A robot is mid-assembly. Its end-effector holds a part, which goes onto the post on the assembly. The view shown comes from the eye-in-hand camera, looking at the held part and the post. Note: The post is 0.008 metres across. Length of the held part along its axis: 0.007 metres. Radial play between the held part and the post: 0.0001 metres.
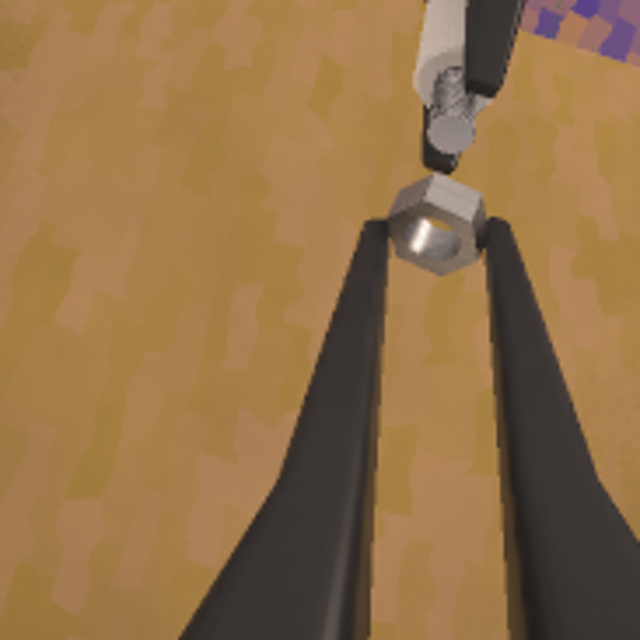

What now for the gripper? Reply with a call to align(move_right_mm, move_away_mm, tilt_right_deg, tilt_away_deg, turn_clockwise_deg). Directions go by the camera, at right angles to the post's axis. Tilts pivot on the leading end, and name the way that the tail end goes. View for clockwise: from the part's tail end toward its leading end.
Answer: align(-0.1, -2.9, 11, -1, 0)
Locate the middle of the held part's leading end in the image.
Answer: [444, 210]
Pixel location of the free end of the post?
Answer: [450, 135]
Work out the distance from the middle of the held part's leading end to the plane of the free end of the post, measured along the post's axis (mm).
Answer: 15.1
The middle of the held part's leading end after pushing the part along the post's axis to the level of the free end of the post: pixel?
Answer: [450, 149]
